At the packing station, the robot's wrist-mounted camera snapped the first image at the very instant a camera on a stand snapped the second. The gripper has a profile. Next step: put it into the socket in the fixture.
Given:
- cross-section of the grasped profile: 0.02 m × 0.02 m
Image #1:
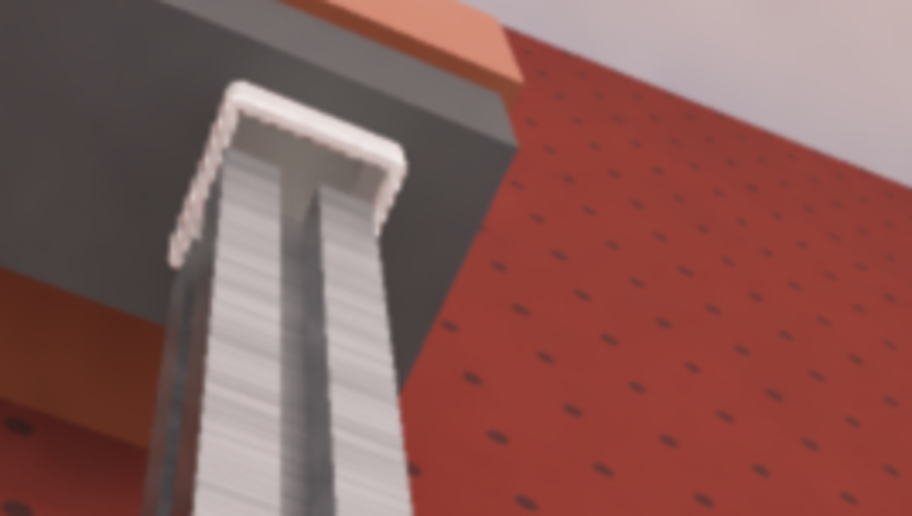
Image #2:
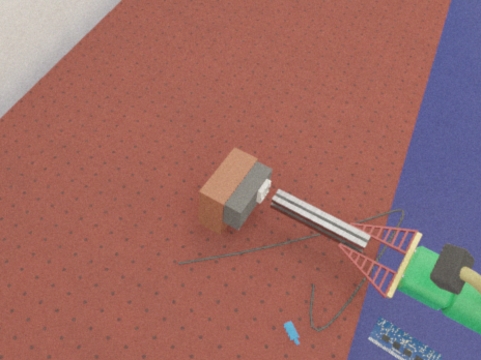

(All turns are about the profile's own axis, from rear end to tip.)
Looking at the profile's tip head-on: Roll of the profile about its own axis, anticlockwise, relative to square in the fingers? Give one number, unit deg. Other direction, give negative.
21
